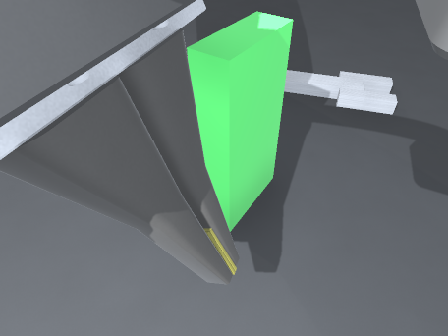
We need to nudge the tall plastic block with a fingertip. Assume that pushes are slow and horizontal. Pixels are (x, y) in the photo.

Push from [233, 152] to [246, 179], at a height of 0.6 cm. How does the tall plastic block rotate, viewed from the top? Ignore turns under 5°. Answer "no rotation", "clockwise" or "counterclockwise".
clockwise
